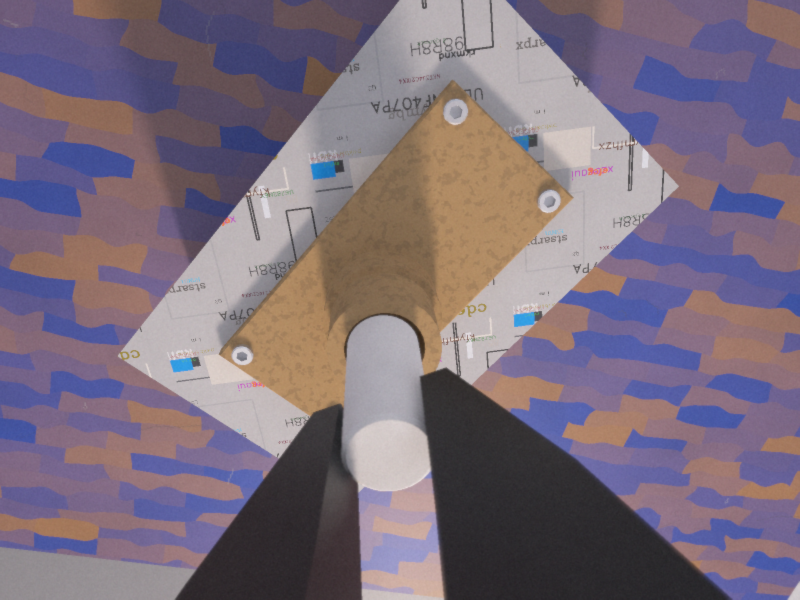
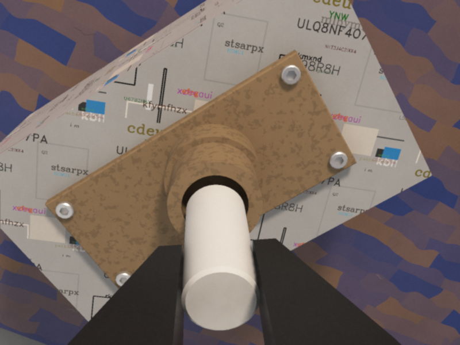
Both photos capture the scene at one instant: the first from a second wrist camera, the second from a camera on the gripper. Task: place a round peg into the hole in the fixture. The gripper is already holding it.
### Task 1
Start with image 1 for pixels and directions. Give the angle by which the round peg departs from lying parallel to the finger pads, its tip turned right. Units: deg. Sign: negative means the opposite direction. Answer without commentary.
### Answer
0

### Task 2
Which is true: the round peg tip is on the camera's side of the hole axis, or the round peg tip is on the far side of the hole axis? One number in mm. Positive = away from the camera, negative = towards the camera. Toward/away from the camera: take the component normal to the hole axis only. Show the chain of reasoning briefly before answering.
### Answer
Image 1: tip at (382, 345), hole at (384, 349)
Image 2: tip at (215, 210), hole at (215, 206)
Let g be the gap along the axis, d the offset away from image 1's camera, and s the offset to the right in image 1
s ≈ -0.4 mm
In image 1 it looks -1.0 mm out along the axis: 0.47 g + 0.88 d = -1.0
In image 2 it looks 1.2 mm out along the axis: 0.46 g - 0.85 d - 0.26 s = 1.2
Solving: g = 0.1 mm, d = -1.2 mm
Final answer: -1.2

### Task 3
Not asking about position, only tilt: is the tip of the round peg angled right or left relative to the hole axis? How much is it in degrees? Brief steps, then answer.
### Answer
Tip at (382, 345)
30 mm back along its center line: (386, 412)
If it were straight, that would be at (386, 412)
The difference has a component of 0.0 px right
At about 4.77 px/mm, that's 0.0 / 4.77 = 0.0 mm
Its rear end leans asin(0.0 / 30) = 0° that way
Final answer: 0°
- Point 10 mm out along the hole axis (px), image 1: (386, 369)
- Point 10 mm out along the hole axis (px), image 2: (216, 222)
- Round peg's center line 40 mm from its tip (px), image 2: (220, 290)
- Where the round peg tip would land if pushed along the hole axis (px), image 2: (215, 209)
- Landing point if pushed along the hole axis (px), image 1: (382, 345)
